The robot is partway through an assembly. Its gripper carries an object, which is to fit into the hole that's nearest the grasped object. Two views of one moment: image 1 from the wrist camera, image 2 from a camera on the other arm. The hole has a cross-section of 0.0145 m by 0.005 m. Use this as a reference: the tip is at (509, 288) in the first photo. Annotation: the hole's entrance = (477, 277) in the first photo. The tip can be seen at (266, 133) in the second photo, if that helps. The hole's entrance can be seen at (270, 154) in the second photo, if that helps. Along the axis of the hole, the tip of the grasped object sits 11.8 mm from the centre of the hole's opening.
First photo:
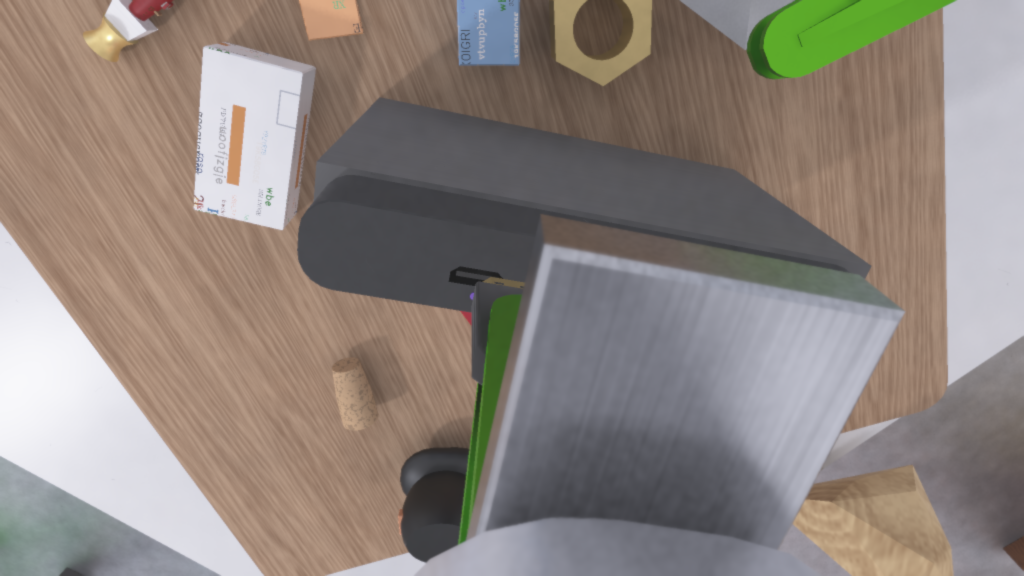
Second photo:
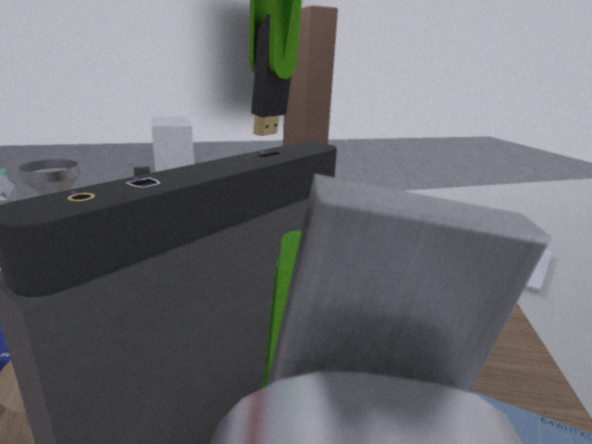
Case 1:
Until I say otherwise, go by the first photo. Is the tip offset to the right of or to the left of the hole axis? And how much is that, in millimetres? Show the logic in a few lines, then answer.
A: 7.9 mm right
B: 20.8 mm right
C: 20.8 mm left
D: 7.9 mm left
Tip at (509, 288), hole at (477, 277)
Gap along the axis ≈ 11.8 mm
Pushed straight in, it lands at (507, 268)
Its miss has a component of 30.2 px to the right
Scale that way ≈ 3.84 px/mm
Offset = 30.2 / 3.84 = 7.9 mm
So: A
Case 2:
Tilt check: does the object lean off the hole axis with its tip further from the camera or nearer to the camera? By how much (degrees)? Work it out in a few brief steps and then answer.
If it were straight, the object would be seen about 26° from end-on
It's seen about 19° from end-on
Its tail end leans 26 - 19 = 7° nearer to the camera, so its tip points further from the camera
So: further, 7°
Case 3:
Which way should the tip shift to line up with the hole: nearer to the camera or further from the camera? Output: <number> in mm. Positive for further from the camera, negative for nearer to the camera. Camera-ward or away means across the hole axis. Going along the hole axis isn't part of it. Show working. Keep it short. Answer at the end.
The first photo: tip at (509, 288), hole at (477, 277)
The second photo: tip at (266, 133), hole at (270, 154)
Let g be the gap along the axis, d the offset away from the first photo's camera, and s the offset to the right in the first photo
s ≈ 7.9 mm
In the first photo it looks 2.4 mm out along the axis: 0.42 g + 0.91 d - 0.05 s = 2.4
In the second photo it looks 9.7 mm out along the axis: 0.97 g + 0.11 d - 0.2 s = 9.7
Solving: g = 11.9 mm, d = -2.4 mm
So: 2.4
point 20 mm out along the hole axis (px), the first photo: (476, 314)
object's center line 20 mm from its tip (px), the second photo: (271, 89)
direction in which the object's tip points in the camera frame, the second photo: [-0.14, 0.88, 0.44]
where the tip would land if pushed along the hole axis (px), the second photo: (266, 158)
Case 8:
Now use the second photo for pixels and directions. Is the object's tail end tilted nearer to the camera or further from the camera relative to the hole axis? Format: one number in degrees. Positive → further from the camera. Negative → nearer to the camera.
-5
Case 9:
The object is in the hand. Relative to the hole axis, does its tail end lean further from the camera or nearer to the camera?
nearer
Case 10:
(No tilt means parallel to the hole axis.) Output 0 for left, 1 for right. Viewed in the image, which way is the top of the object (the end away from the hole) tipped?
1
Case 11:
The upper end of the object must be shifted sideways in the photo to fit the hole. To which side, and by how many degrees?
Left, 6°
